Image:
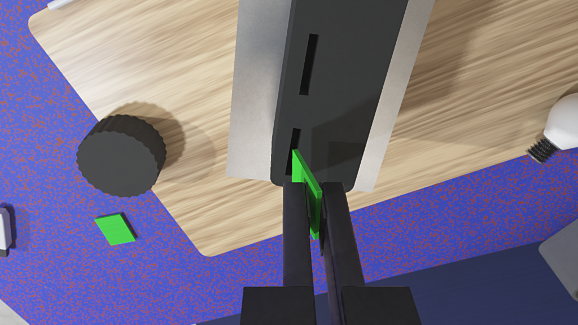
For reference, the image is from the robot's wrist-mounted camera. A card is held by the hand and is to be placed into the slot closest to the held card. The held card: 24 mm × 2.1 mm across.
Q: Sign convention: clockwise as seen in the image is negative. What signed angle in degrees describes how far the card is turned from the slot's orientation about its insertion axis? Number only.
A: 8

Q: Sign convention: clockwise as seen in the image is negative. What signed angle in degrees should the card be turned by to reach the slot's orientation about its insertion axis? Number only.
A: -8

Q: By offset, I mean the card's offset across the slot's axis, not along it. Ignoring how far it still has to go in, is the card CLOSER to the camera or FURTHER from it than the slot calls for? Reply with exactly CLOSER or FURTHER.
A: FURTHER

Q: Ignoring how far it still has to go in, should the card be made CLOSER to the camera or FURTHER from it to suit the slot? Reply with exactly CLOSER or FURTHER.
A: CLOSER

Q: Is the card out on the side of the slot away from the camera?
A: Yes

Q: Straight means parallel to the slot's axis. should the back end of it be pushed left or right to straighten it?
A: left

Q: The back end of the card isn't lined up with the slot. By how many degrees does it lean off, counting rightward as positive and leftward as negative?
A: +15°
